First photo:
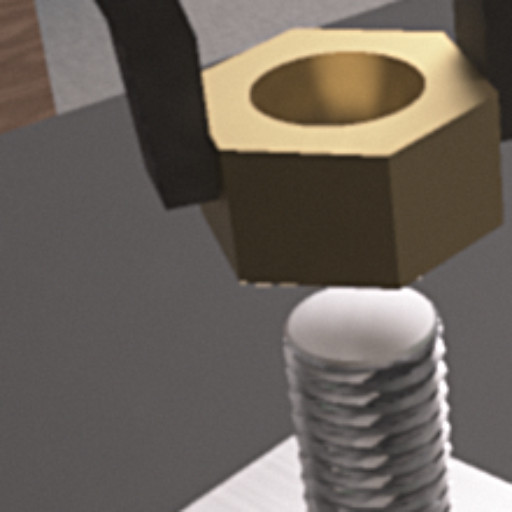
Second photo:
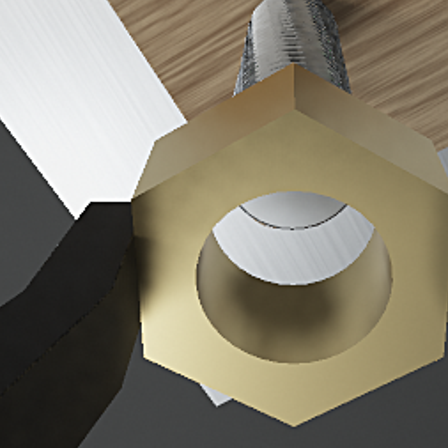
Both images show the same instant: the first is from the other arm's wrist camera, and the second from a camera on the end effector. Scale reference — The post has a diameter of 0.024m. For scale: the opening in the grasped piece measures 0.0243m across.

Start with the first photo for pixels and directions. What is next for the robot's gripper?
It's lined up and straight, so push it straight on.
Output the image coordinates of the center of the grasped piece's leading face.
(351,219)
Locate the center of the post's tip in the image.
(361,320)
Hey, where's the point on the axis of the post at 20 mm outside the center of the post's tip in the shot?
(349,201)
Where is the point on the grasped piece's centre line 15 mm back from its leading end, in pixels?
(341,123)
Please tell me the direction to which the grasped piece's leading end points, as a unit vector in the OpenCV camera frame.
[0.03, 0.81, 0.58]
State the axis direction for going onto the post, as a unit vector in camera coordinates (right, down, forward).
[0.02, 0.81, 0.58]
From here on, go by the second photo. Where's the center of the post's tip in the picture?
(292,168)
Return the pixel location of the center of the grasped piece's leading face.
(293,211)
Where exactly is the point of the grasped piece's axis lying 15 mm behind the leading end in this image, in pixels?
(293,260)
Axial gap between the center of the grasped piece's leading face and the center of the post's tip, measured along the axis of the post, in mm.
17 mm
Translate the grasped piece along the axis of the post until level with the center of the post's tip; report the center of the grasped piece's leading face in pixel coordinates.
(293,167)
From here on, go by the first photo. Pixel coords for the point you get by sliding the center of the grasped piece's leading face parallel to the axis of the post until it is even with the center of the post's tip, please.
(361,320)
